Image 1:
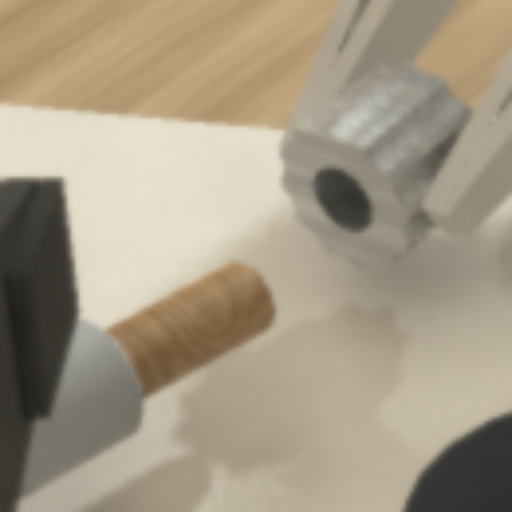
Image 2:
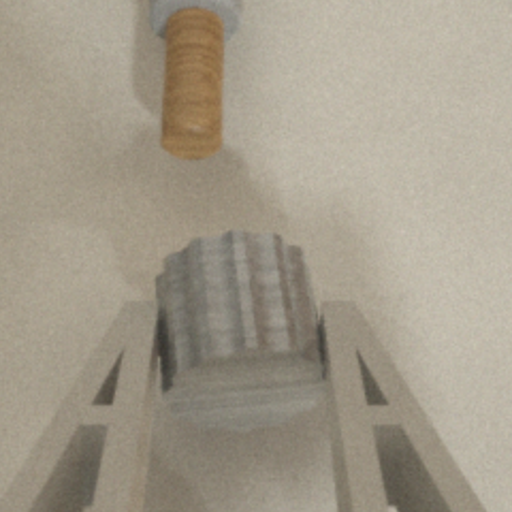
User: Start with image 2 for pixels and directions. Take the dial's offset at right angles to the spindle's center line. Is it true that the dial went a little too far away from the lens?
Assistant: No

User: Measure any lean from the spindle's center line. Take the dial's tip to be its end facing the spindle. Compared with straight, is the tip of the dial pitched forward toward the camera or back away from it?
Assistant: The tip is pitched back away from the camera.

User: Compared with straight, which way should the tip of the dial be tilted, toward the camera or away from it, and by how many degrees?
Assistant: Toward the camera, 8°

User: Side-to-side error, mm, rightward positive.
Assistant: 6 mm

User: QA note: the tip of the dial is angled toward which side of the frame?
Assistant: Left

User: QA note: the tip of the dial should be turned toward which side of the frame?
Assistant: Right
